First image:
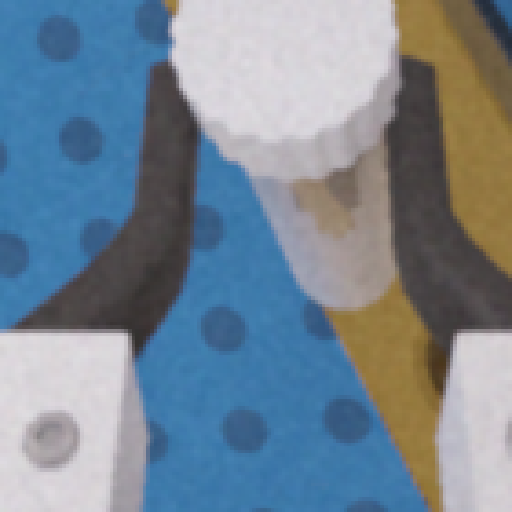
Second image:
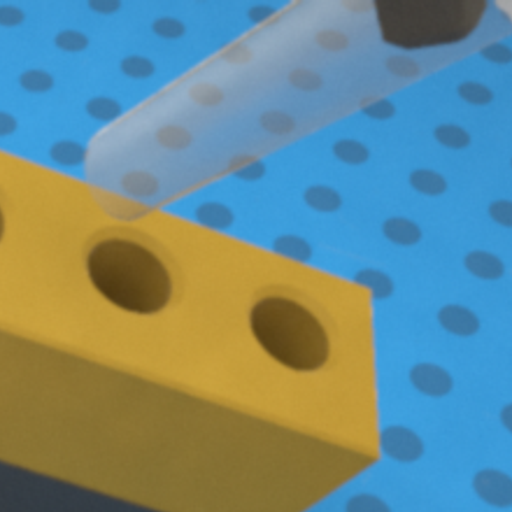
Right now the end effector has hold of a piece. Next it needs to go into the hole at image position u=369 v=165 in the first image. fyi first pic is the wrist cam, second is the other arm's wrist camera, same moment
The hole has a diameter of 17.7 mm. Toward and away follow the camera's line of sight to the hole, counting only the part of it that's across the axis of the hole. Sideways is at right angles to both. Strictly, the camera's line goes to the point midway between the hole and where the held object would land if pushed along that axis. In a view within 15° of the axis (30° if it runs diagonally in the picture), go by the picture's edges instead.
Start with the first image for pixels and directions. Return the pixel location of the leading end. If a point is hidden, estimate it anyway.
(345, 254)
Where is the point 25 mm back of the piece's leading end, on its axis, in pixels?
(332, 209)
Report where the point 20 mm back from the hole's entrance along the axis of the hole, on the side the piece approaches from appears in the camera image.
(335, 178)
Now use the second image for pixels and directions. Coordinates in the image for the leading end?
(119, 175)
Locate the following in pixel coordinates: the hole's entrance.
(134, 269)
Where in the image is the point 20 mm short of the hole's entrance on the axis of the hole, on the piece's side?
(191, 190)
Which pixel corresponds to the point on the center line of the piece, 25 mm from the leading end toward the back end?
(220, 117)
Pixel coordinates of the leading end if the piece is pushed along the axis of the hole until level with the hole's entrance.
(88, 226)
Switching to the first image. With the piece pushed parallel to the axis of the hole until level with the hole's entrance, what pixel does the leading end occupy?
(366, 241)
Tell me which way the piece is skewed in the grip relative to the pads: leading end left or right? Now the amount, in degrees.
right, 6°
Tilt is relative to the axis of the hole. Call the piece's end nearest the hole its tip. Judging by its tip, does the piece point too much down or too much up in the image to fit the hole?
down
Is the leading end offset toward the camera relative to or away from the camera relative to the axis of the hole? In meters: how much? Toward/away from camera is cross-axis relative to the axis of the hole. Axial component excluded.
away, 0.0062 m
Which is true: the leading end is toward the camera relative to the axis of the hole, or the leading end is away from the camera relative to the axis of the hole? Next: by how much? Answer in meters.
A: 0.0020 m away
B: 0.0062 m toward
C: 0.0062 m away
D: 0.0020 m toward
C
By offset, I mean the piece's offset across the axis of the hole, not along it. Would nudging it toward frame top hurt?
No
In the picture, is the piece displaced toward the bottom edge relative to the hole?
Yes
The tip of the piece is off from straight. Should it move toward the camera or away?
toward
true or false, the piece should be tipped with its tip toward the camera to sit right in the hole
true
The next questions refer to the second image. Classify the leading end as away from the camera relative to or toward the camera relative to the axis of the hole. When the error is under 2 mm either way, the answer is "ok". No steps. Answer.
away
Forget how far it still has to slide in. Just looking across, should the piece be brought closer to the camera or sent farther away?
closer
